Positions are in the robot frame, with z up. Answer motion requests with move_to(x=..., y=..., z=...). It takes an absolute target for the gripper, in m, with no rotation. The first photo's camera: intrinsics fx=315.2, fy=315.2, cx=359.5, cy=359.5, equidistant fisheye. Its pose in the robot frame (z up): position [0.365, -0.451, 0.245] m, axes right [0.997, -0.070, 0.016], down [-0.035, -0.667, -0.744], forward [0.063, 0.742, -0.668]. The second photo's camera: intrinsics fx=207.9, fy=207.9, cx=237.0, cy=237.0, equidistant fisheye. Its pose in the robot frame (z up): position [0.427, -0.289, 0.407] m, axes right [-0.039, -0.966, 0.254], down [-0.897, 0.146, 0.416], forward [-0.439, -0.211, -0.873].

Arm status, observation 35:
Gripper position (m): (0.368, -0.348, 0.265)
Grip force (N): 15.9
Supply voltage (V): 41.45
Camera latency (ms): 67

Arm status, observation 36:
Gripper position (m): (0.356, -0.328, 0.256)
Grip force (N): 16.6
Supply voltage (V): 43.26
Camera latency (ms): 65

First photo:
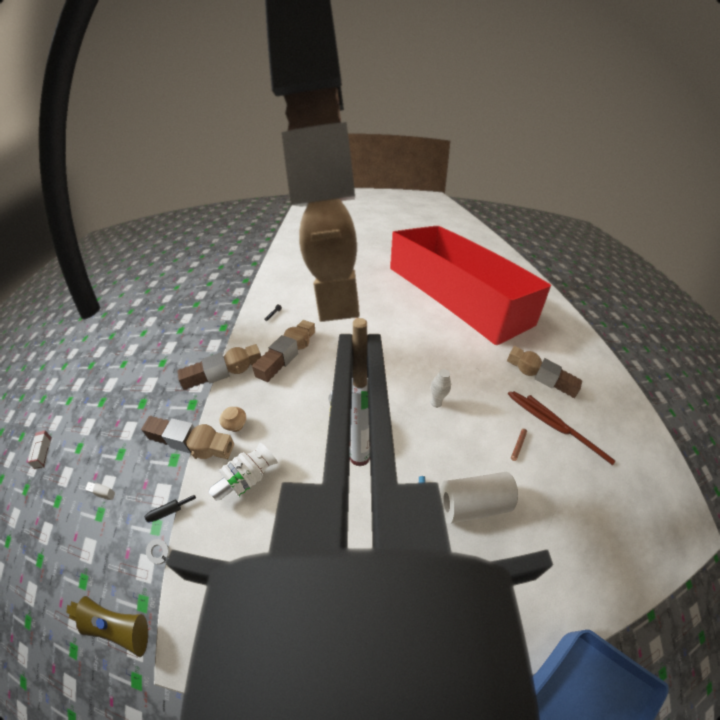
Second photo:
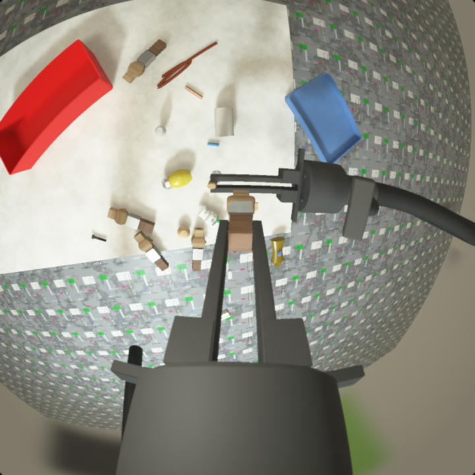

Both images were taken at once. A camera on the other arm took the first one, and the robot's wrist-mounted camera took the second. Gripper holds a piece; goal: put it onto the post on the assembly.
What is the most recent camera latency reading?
65 ms
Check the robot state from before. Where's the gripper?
(0.356, -0.328, 0.256)
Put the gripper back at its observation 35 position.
move_to(x=0.368, y=-0.348, z=0.265)
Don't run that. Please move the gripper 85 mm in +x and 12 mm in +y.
move_to(x=0.441, y=-0.316, z=0.256)
